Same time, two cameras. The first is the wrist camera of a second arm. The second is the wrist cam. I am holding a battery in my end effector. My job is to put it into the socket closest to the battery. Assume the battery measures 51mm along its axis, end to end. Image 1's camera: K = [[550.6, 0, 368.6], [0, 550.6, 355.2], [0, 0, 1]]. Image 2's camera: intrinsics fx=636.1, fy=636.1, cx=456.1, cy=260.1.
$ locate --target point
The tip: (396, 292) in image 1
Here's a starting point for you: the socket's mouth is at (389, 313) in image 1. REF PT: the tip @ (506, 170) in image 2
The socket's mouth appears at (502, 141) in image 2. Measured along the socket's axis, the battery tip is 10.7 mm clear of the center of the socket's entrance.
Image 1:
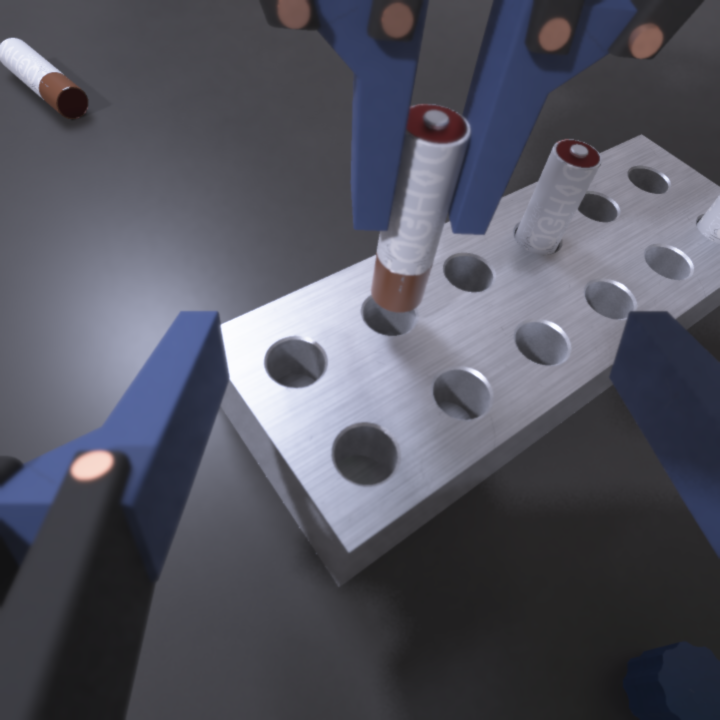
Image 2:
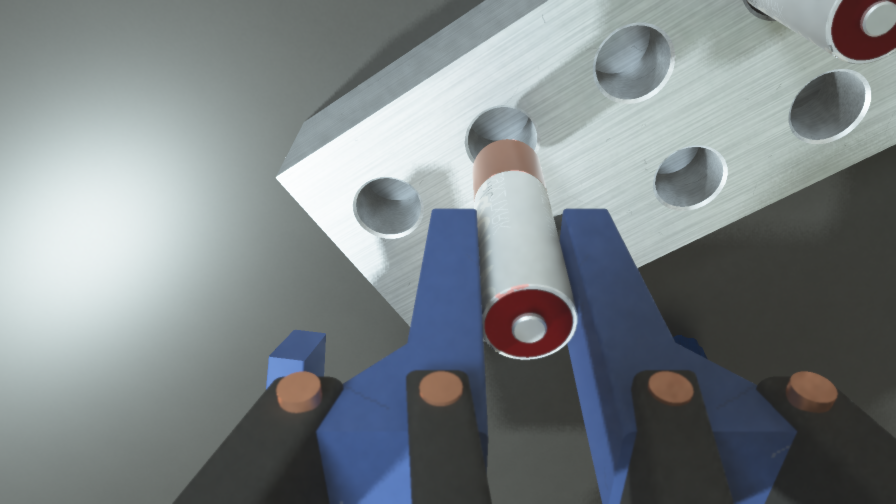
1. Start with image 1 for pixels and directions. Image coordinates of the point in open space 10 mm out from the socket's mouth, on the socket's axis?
(395, 289)
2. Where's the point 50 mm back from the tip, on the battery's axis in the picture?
(435, 123)
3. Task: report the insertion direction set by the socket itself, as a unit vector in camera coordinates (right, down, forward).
[-0.11, 0.57, 0.81]
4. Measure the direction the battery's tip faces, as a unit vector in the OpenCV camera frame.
[-0.11, 0.57, 0.81]
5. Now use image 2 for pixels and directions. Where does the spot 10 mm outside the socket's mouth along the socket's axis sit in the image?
(505, 161)
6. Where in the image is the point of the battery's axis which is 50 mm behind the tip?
(528, 325)
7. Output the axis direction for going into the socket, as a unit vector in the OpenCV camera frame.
[0.00, -0.57, 0.82]
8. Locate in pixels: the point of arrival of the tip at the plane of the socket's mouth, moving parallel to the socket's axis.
(503, 148)
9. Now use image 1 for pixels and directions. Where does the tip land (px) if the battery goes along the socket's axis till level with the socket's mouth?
(391, 317)
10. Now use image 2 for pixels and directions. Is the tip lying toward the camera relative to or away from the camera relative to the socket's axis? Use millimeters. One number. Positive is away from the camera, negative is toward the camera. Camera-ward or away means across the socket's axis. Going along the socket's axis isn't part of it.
1.7
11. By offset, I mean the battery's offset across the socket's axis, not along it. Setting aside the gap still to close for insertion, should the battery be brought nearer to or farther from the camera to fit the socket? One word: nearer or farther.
nearer
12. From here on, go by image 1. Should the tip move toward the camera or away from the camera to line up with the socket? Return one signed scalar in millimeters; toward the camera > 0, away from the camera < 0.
-1.6
